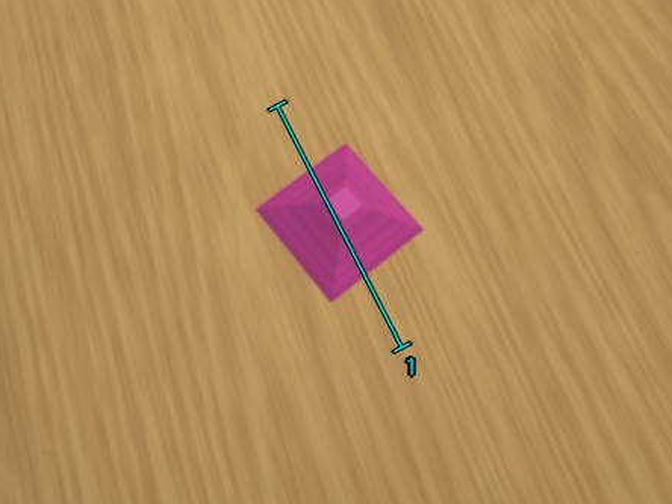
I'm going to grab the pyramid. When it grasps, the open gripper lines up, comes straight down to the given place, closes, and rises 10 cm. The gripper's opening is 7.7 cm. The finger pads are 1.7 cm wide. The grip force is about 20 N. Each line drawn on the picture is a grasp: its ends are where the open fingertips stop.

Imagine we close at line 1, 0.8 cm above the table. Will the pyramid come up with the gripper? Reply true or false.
false
